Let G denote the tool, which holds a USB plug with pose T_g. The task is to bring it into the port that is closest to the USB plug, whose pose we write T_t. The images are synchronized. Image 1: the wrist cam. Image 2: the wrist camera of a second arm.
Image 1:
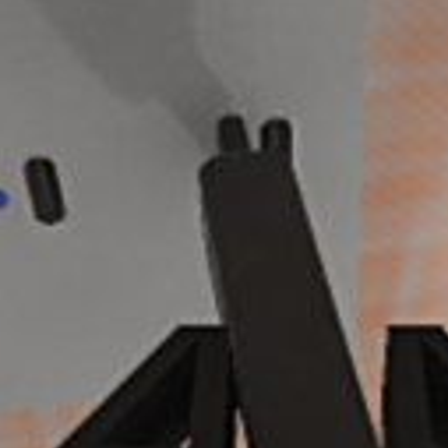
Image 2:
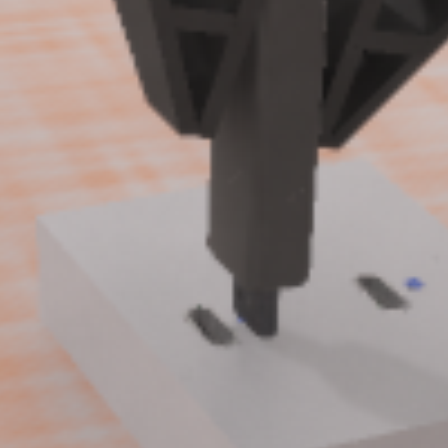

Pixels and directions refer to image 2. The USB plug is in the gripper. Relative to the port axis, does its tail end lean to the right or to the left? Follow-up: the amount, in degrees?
1° right
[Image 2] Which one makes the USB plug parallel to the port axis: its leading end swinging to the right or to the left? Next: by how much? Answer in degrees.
1° right
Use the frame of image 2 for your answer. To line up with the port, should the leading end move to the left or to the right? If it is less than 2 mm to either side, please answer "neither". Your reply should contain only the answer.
Left
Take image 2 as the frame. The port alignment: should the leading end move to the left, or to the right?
Left
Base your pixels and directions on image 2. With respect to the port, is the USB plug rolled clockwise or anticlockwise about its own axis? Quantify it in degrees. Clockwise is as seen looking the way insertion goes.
1° clockwise
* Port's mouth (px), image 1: (276, 153)
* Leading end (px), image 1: (231, 147)
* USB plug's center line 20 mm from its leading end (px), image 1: (276, 325)
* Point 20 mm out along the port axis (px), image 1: (332, 324)
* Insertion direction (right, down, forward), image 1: [-0.24, -0.57, 0.79]
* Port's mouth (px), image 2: (210, 326)
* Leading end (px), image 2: (254, 322)
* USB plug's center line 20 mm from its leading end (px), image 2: (263, 155)
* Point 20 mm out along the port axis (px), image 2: (213, 160)
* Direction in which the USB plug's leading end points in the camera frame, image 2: [-0.03, 0.86, 0.50]
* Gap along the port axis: 1 mm
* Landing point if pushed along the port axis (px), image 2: (254, 329)
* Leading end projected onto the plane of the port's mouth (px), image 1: (230, 141)
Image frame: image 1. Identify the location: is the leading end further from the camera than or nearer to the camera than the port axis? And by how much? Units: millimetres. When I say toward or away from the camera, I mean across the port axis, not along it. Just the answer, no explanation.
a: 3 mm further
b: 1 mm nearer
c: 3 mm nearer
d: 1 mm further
c
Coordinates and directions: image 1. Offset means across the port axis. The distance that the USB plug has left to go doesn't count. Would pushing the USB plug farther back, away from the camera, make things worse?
No
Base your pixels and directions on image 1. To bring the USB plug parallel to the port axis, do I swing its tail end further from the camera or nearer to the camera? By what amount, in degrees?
0°
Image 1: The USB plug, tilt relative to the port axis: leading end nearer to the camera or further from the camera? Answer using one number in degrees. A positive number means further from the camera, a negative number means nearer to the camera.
0
